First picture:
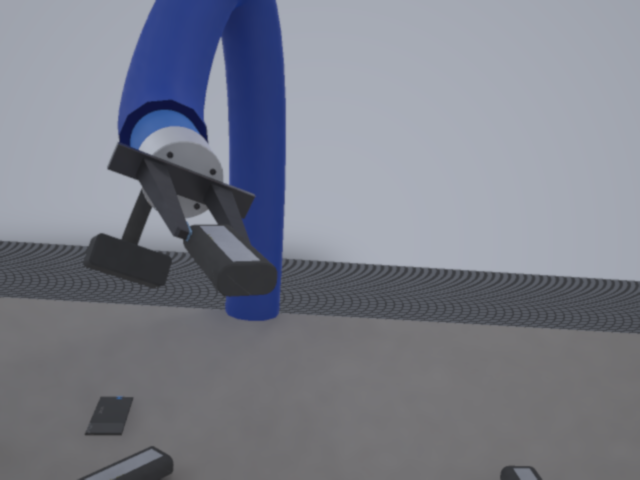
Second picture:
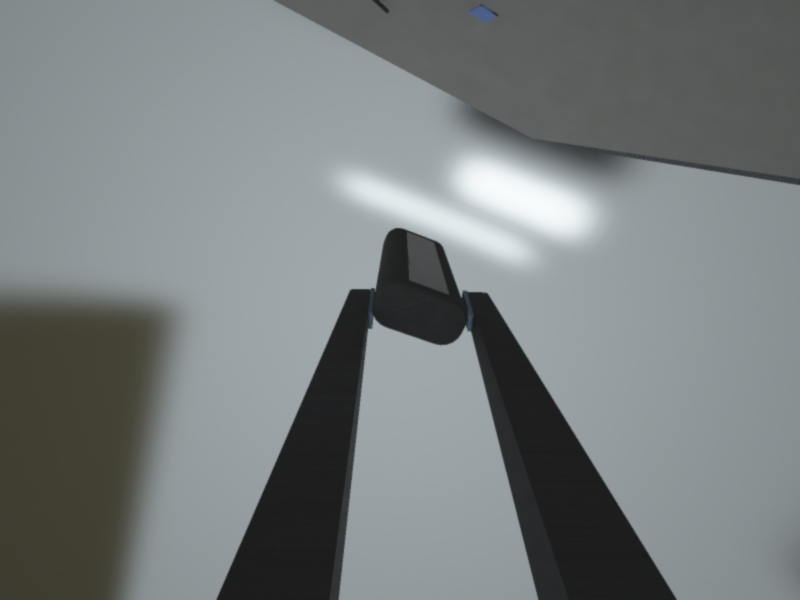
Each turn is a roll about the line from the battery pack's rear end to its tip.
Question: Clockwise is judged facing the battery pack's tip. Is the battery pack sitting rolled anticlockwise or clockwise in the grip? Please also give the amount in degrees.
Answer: Anticlockwise, 19°
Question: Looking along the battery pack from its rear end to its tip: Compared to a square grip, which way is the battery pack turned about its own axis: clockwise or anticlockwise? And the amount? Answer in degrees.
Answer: Clockwise, 19°
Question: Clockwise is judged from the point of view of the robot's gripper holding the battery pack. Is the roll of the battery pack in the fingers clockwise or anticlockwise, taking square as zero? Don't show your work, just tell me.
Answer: Clockwise
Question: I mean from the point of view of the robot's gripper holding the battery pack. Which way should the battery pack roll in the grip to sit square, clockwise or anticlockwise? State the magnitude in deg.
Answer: Anticlockwise, 19°
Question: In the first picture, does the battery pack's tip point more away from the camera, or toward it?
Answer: Toward
